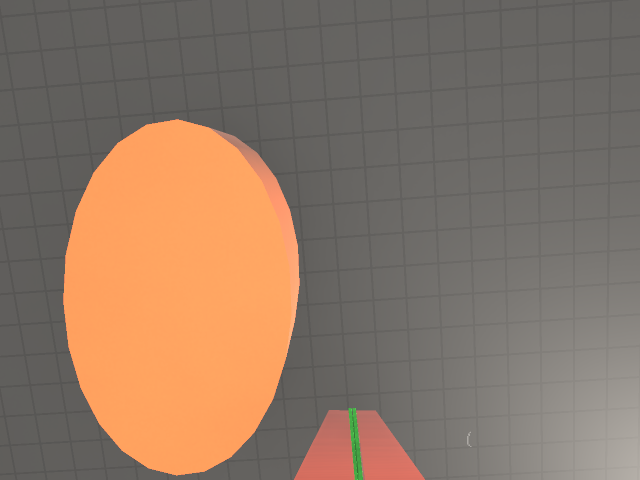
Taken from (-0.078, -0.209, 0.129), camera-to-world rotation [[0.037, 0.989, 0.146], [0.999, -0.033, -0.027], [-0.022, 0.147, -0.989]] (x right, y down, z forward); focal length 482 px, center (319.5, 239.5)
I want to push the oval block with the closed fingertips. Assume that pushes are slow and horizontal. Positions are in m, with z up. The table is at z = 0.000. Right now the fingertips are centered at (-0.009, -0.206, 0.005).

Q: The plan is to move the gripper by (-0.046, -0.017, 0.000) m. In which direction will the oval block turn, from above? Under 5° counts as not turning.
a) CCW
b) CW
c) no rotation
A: a

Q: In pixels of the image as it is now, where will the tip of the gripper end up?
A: (283, 262)

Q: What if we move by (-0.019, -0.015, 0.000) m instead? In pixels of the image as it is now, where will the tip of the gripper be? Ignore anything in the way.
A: (292, 360)

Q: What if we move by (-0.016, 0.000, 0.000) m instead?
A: (350, 366)
